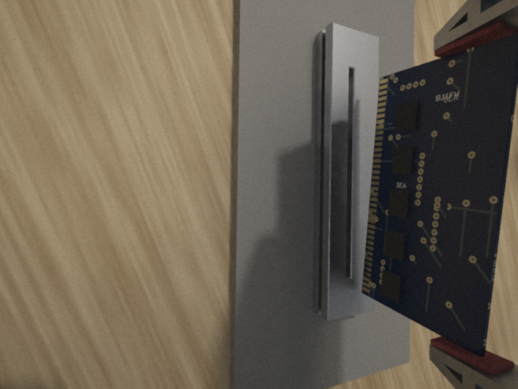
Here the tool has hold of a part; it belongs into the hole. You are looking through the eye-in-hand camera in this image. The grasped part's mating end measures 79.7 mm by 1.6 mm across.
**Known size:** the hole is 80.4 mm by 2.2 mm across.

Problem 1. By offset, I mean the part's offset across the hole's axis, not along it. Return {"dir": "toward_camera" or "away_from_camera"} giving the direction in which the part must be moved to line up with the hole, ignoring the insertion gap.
{"dir": "toward_camera"}

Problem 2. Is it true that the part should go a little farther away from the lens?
No

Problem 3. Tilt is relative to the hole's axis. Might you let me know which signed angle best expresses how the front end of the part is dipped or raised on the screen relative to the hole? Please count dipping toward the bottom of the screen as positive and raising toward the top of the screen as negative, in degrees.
-5°

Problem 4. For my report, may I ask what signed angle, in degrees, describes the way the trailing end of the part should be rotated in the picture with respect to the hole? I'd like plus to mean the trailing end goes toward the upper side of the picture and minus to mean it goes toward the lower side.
+5°

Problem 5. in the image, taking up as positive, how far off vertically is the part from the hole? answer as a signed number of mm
-6.2 mm

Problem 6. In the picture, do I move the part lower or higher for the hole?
Move it higher in the picture.

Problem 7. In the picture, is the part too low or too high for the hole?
It's too low in the picture.
